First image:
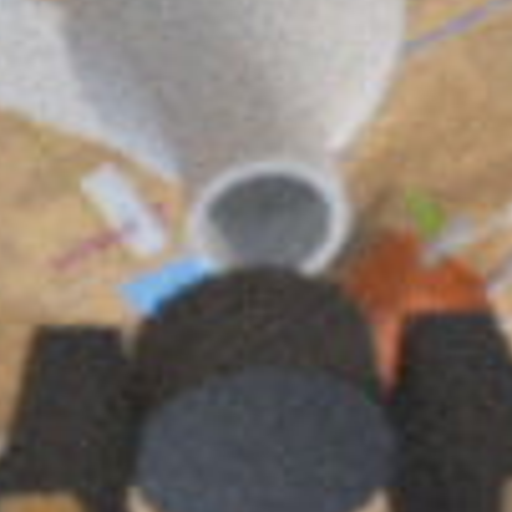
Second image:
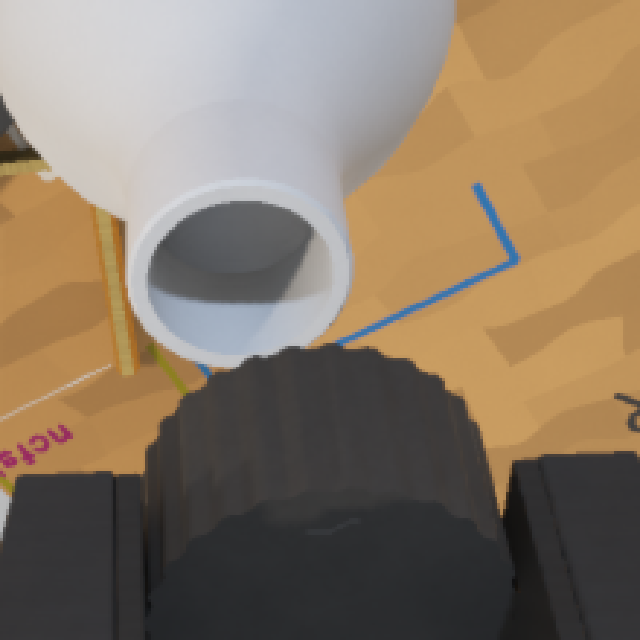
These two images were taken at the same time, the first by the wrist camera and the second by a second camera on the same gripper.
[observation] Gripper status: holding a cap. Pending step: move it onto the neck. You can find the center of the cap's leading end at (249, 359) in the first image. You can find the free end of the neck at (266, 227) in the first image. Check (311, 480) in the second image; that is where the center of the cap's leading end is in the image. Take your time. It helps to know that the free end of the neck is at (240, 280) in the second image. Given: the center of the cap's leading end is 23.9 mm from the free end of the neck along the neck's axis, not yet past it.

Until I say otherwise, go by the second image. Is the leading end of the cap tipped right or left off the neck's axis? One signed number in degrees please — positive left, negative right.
1
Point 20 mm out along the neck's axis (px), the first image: (285, 341)
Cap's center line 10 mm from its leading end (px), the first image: (258, 429)
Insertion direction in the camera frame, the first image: [-0.02, -0.73, 0.69]
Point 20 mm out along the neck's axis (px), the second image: (252, 436)
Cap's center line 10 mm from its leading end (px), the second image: (324, 575)
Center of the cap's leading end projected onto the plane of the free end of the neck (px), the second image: (289, 291)
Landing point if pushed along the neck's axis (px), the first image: (230, 220)
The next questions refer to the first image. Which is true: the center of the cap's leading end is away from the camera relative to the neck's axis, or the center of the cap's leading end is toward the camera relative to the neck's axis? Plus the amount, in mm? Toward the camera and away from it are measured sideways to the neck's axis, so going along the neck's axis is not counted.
Toward, 1.9 mm
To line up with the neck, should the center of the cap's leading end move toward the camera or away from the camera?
Away
